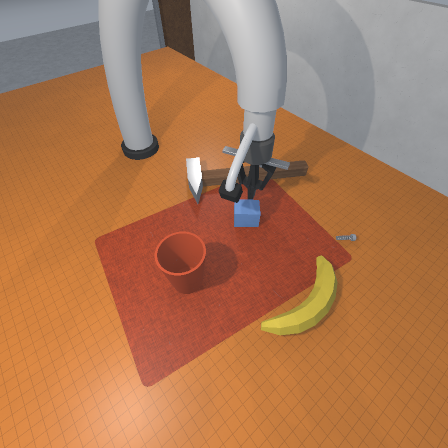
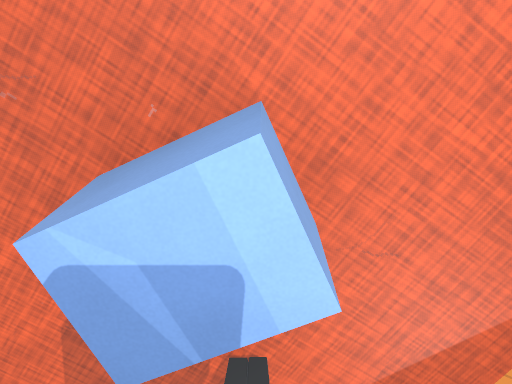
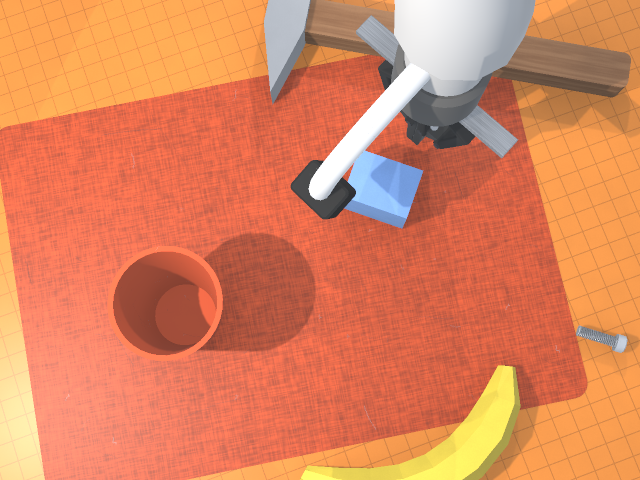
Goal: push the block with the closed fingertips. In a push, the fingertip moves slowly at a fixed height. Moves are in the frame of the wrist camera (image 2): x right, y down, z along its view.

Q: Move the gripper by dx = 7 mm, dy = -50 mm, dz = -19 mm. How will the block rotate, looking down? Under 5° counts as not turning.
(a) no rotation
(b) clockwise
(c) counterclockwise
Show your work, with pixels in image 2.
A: The push goes from (249, 381) to (277, 213).
In image 2, it goes mostly up.
The center of mass is at (197, 231). Projected to the push's height, it's at (203, 214).
The push's line passes right of the center of mass.
Pushing up, right of the center of mass, turns it counterclockwise.
Answer: c

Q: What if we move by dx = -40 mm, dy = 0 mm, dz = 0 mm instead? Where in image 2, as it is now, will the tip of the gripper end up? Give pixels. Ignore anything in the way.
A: (111, 381)

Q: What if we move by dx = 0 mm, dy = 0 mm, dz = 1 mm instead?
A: (249, 379)
